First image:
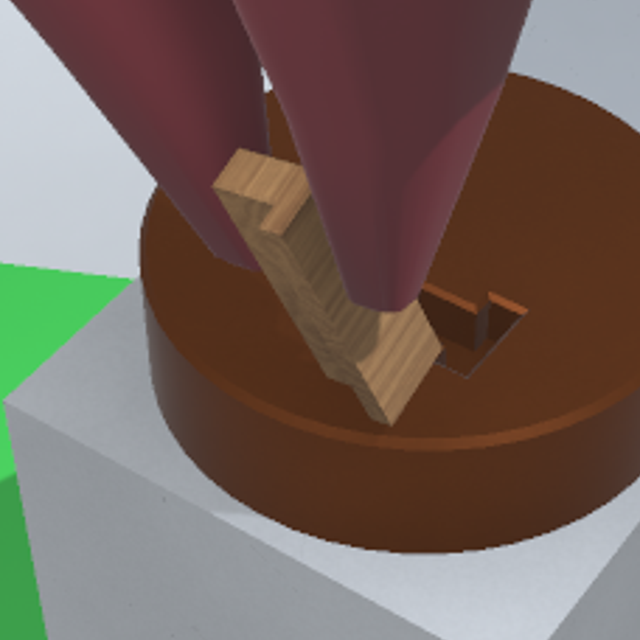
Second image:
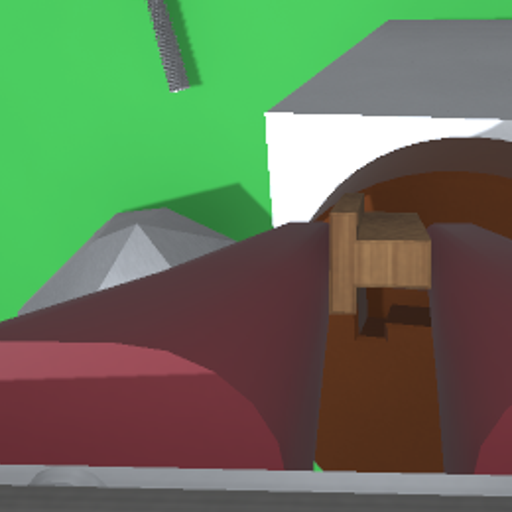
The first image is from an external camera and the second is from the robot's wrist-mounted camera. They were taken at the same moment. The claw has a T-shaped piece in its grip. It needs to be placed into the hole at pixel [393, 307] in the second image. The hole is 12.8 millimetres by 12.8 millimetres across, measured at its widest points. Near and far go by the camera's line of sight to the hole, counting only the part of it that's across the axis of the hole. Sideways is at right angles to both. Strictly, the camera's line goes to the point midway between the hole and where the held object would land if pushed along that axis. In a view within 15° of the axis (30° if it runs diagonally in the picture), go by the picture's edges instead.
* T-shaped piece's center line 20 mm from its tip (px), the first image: (319, 271)
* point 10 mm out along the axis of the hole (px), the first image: (452, 259)

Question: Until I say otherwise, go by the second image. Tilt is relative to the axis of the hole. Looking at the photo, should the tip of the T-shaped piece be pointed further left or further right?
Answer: It should be pointed further right.
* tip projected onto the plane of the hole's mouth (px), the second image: (387, 215)

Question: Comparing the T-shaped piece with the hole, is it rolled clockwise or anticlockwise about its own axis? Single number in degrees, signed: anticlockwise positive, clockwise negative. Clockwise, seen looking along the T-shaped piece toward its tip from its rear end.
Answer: 0

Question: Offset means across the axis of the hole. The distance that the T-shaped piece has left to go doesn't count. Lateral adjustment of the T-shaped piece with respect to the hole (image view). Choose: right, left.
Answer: Right

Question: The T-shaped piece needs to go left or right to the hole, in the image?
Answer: Right
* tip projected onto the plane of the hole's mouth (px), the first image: (378, 406)
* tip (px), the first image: (378, 375)
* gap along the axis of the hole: 5.3 mm
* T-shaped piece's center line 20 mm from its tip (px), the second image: (380, 245)

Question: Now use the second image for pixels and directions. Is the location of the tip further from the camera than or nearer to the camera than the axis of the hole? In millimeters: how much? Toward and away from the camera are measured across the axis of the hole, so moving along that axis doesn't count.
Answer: 15.3 mm nearer

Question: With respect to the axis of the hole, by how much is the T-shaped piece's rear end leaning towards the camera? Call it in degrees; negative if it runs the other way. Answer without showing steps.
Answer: 20

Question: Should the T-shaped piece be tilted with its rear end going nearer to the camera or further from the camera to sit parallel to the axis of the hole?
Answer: further
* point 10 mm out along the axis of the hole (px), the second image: (382, 339)
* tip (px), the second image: (380, 228)
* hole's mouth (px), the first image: (449, 320)

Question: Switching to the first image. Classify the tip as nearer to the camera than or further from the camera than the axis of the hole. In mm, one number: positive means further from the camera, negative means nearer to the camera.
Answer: -14.7

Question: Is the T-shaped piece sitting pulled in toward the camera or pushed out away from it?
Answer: Pulled in toward the camera, 14.7 mm.
